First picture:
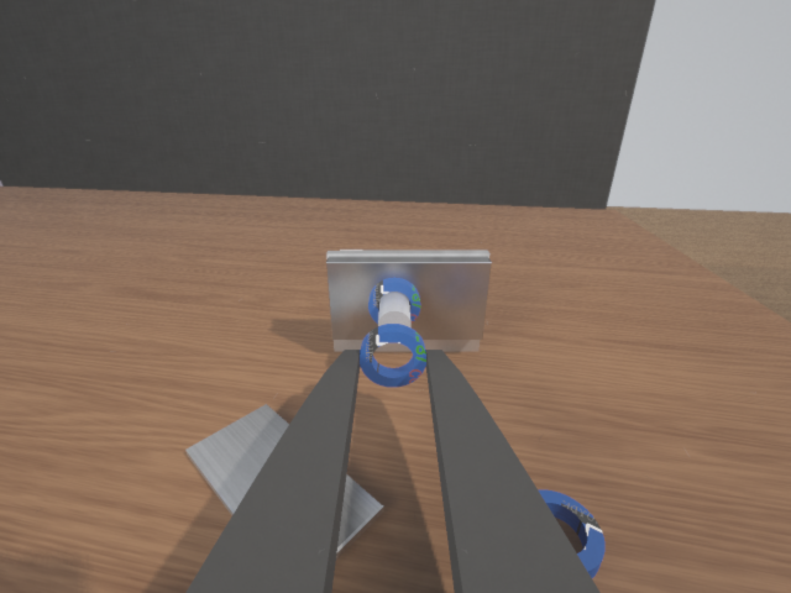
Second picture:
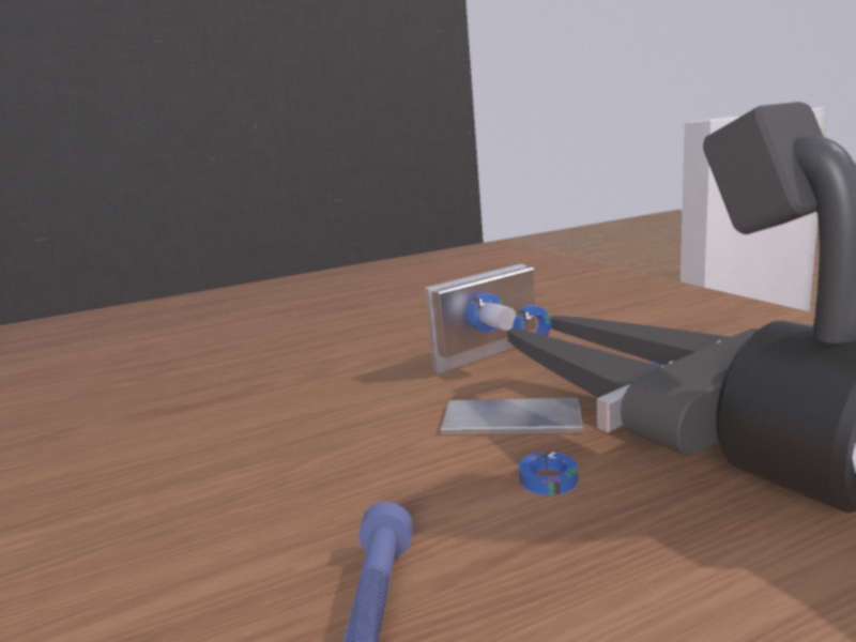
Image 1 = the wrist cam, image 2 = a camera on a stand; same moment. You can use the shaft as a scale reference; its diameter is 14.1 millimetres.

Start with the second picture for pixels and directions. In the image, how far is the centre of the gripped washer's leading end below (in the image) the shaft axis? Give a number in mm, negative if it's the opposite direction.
0.5
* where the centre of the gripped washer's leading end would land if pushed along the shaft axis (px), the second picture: (506, 319)
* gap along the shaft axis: 19.2 mm
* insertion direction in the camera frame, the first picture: [0.00, -0.42, 0.91]
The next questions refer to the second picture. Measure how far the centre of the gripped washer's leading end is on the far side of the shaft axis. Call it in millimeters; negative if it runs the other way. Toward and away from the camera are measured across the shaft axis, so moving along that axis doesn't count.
-0.5
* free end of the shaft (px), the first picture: (394, 325)
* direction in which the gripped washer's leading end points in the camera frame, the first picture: [0.00, -0.42, 0.91]
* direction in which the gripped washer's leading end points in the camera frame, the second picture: [-0.54, -0.19, 0.82]
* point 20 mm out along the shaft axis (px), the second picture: (529, 325)
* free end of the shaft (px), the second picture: (507, 319)
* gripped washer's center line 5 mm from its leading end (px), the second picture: (533, 327)
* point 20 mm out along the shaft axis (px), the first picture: (394, 351)
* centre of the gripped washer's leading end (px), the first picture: (393, 351)
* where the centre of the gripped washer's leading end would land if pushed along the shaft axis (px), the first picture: (393, 326)
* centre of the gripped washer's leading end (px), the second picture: (528, 325)
